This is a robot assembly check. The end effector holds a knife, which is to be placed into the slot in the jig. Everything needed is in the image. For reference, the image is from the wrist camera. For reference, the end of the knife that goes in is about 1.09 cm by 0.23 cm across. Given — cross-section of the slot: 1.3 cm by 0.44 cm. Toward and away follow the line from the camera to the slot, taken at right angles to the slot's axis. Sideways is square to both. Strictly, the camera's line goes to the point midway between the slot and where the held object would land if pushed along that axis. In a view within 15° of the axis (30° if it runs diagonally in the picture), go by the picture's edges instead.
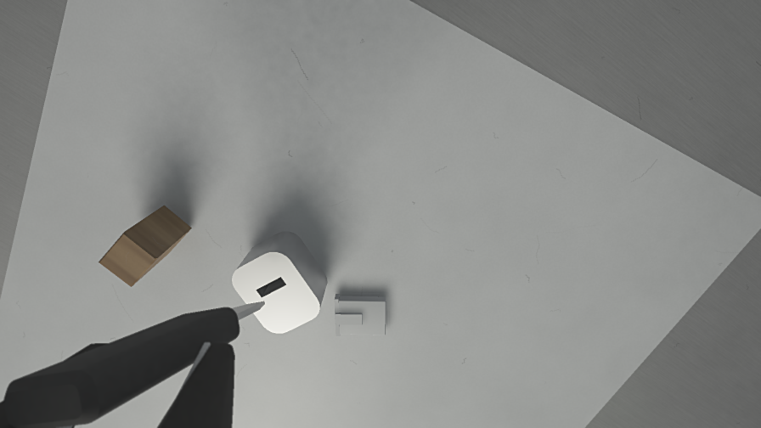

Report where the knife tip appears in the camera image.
(256, 303)

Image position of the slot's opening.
(271, 287)

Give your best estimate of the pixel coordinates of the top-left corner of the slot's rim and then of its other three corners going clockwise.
(255, 289), (280, 276), (286, 284), (261, 297)

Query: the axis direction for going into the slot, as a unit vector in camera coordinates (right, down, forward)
[0.03, -0.35, 0.94]

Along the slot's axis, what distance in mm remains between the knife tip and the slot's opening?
16 mm

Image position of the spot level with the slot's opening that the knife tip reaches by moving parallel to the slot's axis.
(267, 283)

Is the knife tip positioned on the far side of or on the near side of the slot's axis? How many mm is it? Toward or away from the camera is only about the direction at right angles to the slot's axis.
near side, 1 mm

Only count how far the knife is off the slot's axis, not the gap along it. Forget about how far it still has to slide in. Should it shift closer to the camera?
No

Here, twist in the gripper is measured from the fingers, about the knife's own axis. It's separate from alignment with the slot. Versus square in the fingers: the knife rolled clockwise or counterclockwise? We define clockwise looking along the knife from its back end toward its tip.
counterclockwise

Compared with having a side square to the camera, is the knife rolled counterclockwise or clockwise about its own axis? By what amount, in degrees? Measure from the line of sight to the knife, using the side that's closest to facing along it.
clockwise, 14 deg

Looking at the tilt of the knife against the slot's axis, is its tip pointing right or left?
right

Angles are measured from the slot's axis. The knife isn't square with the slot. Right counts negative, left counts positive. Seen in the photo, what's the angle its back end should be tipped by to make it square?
-18°

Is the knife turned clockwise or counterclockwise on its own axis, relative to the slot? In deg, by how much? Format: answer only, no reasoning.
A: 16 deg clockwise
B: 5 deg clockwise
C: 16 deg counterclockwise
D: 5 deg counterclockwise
A

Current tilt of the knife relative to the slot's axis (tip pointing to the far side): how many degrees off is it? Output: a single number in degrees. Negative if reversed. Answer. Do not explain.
+11

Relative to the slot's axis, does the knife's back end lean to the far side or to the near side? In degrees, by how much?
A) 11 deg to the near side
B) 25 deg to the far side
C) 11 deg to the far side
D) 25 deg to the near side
A

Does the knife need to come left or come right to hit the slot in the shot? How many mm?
Right, 2 mm

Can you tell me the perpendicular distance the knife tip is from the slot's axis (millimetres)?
2 mm
